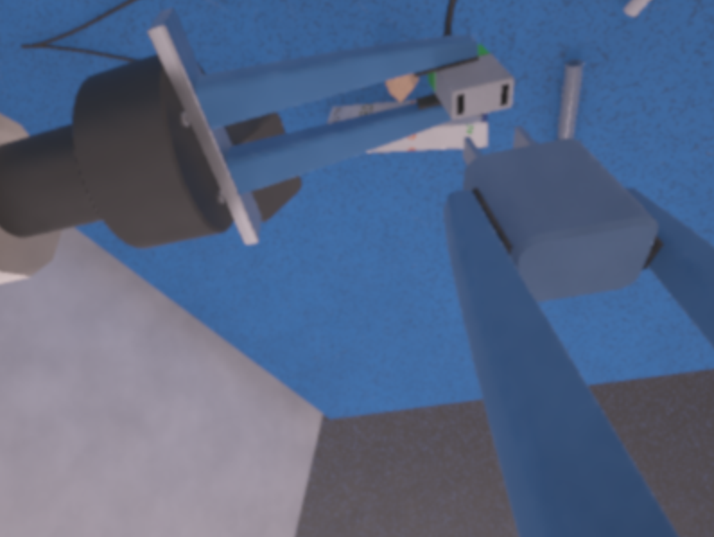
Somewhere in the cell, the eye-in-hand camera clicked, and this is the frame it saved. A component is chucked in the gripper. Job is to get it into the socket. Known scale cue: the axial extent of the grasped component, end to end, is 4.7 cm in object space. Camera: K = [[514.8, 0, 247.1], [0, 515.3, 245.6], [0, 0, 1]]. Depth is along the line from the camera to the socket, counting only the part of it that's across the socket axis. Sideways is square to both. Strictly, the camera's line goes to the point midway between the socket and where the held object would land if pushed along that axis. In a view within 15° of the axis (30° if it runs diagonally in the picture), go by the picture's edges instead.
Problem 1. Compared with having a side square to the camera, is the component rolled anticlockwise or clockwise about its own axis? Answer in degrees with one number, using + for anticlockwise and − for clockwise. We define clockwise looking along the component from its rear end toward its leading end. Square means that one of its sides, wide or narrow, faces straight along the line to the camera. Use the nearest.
-30

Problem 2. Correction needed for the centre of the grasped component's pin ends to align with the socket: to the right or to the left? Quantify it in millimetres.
Right, 4.4 mm

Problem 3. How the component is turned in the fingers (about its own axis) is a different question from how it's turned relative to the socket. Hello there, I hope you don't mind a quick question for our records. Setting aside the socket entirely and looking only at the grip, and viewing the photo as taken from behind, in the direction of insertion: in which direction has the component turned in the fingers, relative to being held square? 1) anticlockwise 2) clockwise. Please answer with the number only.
1

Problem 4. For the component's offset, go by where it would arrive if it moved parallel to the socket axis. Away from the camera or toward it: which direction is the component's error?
Toward the camera.

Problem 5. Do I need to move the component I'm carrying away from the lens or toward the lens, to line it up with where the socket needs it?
I need to move it away from the lens.

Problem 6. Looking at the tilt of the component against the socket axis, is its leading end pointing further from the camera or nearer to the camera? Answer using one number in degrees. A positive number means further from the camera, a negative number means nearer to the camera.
0
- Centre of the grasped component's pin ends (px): (491, 141)
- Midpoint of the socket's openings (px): (482, 99)
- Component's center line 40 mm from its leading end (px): (562, 242)
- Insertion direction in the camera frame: [-0.01, -0.66, 0.75]
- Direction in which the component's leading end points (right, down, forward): [-0.01, -0.66, 0.75]
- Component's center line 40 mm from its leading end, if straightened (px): (562, 242)
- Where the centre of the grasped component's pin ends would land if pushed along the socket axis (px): (459, 96)
